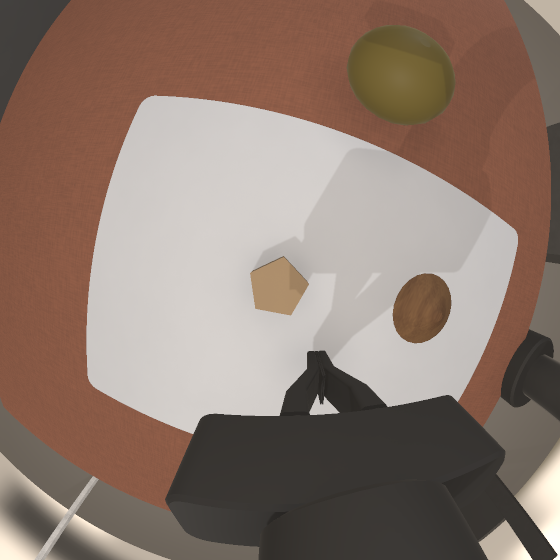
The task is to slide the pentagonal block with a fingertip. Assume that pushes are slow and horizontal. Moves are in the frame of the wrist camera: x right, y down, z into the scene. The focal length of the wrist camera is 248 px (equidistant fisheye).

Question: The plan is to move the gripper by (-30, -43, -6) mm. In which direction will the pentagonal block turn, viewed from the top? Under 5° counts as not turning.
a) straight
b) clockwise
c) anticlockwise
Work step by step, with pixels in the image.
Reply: The push goes from (316, 364) to (273, 304).
In the image, it goes mostly up.
The center of mass is at (278, 286).
The push's line passes left of the center of mass.
Pushing up, left of the center of mass, turns it clockwise.
Answer: b

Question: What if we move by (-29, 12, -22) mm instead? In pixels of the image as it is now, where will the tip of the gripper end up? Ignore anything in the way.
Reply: (273, 394)

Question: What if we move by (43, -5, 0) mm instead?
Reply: (374, 354)

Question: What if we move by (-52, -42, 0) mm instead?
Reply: (240, 305)

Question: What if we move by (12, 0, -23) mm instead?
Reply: (339, 375)

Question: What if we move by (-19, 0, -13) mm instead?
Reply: (290, 371)

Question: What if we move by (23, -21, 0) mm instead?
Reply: (349, 335)
